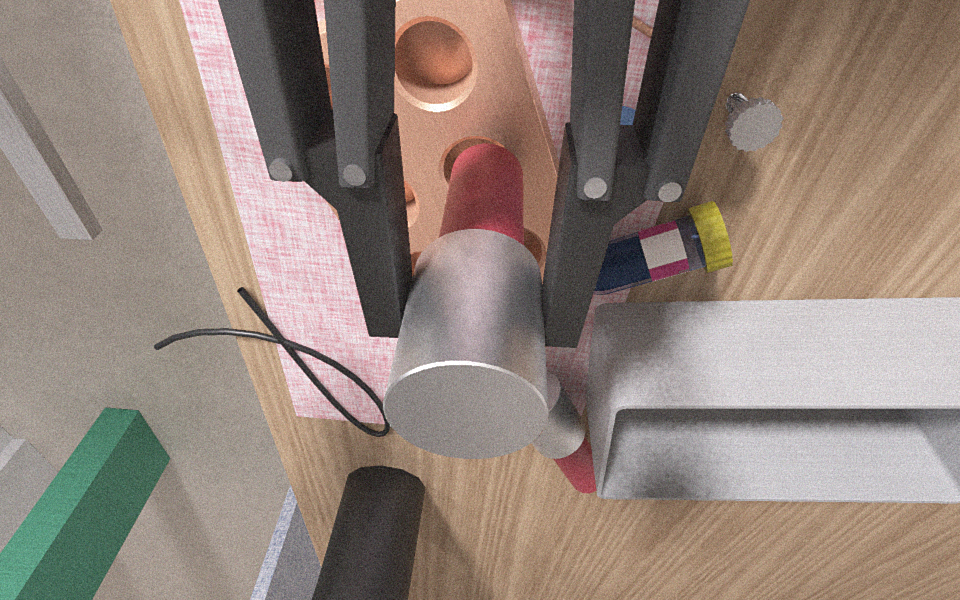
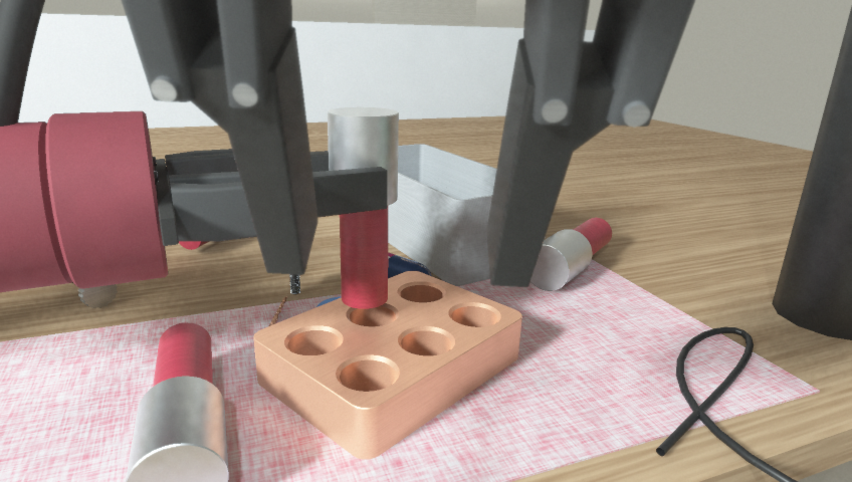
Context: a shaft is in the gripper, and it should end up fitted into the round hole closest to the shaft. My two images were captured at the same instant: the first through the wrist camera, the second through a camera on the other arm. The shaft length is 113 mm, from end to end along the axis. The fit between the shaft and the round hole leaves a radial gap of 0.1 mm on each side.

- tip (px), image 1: [487, 177]
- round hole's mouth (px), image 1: [477, 173]
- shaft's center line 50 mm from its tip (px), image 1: [480, 254]
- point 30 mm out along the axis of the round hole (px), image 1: [472, 213]
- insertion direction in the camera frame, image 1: [0.04, -0.68, 0.73]
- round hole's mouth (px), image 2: [372, 313]
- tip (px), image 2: [364, 298]
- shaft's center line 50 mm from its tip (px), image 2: [363, 220]
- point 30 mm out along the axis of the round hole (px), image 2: [372, 268]
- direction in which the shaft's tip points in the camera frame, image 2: [-0.02, 0.94, 0.35]
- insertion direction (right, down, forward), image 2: [-0.02, 0.94, 0.35]
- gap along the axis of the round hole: 9.2 mm
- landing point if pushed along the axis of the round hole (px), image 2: [364, 311]
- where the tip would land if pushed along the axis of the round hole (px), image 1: [488, 166]

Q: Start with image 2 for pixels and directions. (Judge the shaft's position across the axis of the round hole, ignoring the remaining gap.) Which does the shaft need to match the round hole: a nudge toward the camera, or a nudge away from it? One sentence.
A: It needs a nudge toward the camera.

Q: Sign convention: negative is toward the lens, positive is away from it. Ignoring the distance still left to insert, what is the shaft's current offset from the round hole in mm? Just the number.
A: 3.0

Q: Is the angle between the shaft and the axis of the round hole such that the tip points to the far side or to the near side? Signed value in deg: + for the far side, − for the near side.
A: 0

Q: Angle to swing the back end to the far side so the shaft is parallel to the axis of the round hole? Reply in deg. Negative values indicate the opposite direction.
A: 0
